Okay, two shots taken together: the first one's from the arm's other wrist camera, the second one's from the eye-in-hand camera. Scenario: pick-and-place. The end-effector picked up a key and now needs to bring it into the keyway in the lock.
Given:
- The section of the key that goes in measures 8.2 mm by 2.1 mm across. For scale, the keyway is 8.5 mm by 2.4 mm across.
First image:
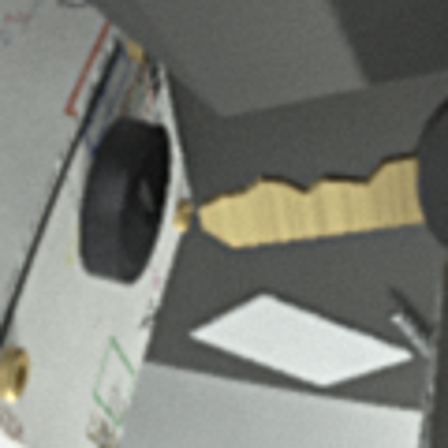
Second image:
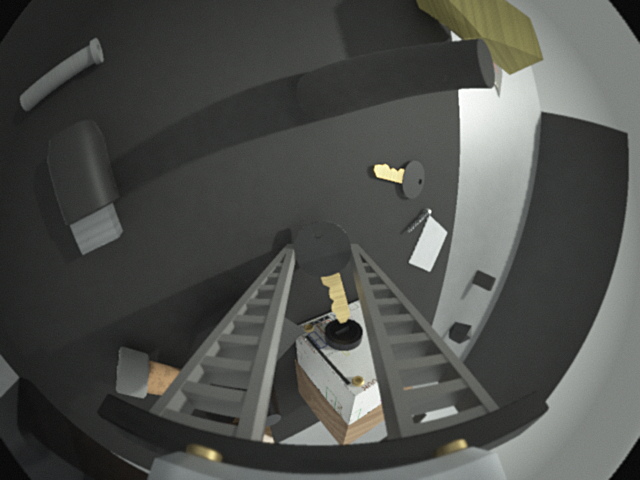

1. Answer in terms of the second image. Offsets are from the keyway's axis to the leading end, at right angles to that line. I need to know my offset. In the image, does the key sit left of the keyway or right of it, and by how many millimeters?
Left of it, 0.7 mm

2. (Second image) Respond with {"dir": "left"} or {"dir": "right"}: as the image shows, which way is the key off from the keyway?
{"dir": "left"}

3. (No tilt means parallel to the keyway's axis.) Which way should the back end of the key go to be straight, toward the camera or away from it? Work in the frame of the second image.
Toward the camera, by 9°.

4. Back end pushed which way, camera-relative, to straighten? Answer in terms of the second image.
Toward the camera.

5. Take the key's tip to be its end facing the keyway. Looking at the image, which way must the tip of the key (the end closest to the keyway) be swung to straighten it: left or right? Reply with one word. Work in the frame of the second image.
left

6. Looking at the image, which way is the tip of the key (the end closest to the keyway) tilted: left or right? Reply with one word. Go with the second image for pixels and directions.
right

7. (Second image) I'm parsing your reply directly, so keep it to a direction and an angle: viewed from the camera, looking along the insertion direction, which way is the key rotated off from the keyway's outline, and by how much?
clockwise 32°
